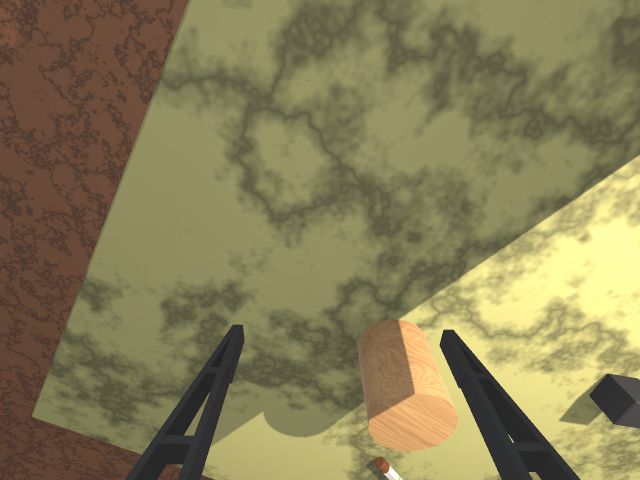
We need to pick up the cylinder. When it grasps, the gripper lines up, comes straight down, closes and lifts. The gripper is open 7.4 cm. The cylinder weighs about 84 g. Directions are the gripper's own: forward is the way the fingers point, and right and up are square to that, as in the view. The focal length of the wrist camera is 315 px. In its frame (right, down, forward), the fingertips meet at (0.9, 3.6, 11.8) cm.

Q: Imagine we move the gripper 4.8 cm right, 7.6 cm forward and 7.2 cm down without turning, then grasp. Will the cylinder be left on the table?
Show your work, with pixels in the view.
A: Open fingertips: (346, 337) and (452, 340)
Their height above the table: 1.8 cm
Way in: clear.
The fingers overlap it by 4.5 cm from their tips.
They meet a corner or a slope.
That's too steep for friction to hold.
Answer: Yes.
